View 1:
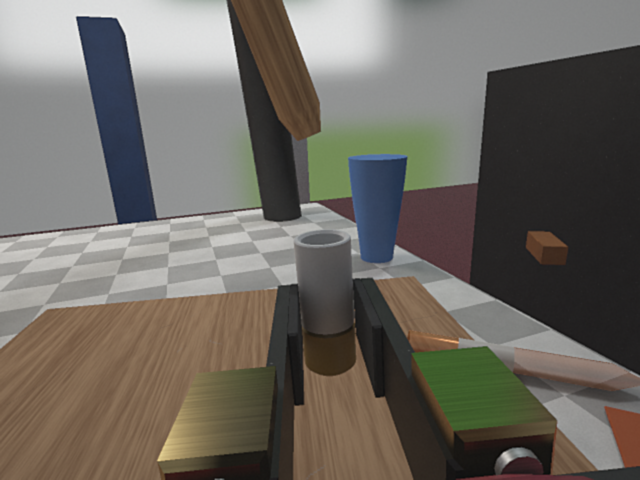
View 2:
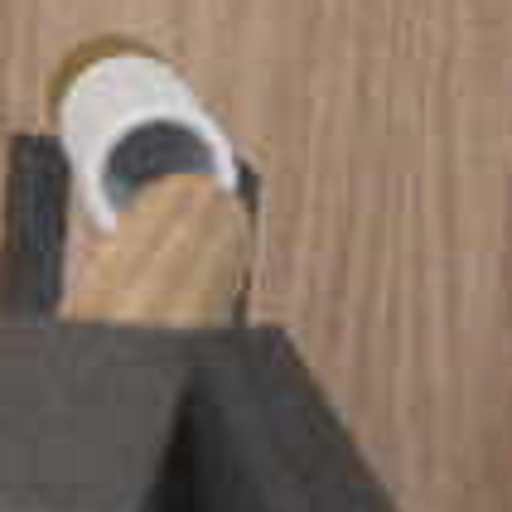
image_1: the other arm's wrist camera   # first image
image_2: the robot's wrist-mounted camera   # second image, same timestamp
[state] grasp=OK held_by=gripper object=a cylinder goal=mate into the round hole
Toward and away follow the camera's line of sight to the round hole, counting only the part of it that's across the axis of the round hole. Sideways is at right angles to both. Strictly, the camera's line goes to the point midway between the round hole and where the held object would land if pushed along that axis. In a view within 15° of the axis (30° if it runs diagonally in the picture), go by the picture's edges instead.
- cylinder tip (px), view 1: (309, 136)
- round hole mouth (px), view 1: (322, 237)
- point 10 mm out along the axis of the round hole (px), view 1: (319, 205)
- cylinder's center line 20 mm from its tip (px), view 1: (282, 66)
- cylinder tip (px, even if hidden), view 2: (197, 217)
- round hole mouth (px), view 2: (161, 180)
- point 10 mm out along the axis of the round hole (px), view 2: (175, 203)
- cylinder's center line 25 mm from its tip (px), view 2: (160, 292)
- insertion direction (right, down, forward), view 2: [-0.05, -0.24, 0.97]
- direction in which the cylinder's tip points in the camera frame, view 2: [0.25, -0.22, 0.94]
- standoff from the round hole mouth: 30 mm
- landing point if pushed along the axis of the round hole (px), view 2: (151, 143)
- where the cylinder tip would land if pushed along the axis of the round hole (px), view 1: (316, 233)

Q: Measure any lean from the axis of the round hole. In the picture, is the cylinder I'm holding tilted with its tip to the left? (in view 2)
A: No

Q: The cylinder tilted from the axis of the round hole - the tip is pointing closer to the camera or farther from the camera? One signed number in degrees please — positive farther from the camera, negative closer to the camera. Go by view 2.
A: 10

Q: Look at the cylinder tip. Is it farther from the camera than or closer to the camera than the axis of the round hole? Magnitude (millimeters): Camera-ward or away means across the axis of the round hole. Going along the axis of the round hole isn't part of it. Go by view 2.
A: 4 mm closer

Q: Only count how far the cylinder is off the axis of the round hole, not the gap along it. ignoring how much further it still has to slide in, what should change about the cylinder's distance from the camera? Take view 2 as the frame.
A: make it farther
